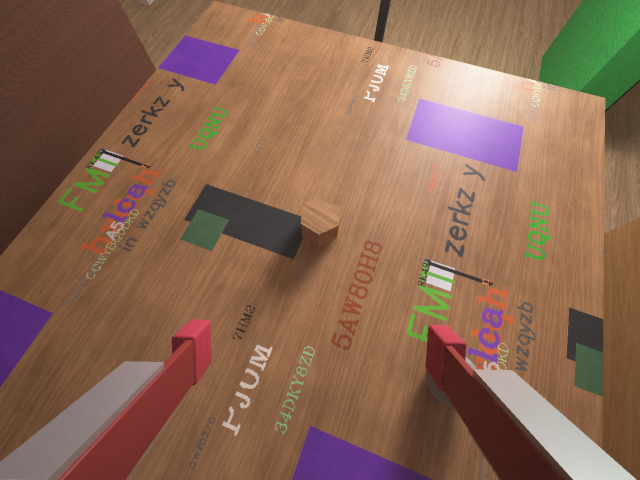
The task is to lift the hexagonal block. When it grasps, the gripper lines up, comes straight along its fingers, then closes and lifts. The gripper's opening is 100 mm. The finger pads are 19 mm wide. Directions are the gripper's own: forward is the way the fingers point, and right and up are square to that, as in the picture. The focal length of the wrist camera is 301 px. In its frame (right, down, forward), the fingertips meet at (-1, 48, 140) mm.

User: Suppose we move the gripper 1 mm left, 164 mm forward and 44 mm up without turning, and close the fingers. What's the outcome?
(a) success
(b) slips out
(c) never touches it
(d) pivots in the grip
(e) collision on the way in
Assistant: a
